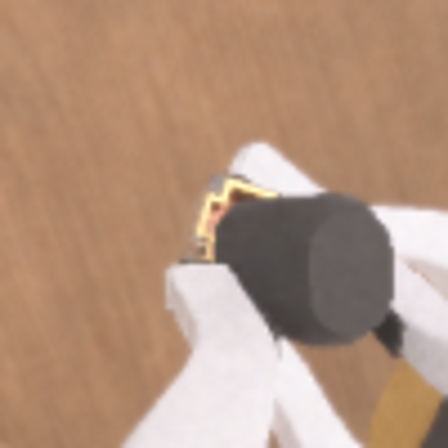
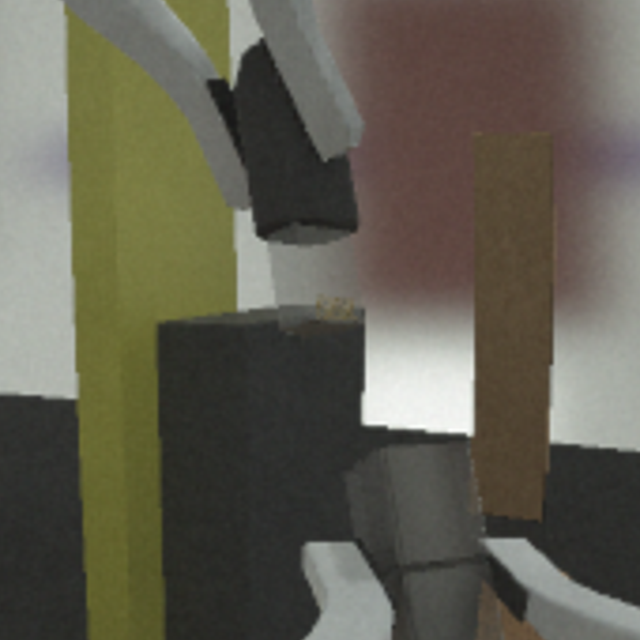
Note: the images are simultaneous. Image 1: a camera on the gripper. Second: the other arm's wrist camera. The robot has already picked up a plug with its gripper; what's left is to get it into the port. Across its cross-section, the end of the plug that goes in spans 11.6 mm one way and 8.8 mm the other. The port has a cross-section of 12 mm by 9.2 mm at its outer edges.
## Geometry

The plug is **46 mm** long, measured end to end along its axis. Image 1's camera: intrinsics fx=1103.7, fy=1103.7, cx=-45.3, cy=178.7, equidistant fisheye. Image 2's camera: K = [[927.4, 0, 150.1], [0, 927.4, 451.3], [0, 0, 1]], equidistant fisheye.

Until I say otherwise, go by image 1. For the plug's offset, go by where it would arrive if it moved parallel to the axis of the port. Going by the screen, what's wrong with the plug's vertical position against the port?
It's low

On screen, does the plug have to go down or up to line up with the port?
Up

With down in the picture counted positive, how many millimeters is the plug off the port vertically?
7 mm

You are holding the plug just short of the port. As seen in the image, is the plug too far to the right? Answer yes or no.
No

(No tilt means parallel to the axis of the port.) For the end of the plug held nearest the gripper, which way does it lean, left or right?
right

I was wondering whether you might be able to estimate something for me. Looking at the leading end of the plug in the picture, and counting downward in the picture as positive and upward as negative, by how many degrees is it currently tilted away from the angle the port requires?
-6°

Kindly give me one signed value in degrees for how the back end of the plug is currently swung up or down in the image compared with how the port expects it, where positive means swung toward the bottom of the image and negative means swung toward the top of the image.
+6°

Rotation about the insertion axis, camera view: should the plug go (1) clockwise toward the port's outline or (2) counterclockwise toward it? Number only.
1

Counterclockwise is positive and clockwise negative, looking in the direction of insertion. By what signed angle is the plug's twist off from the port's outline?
+20°
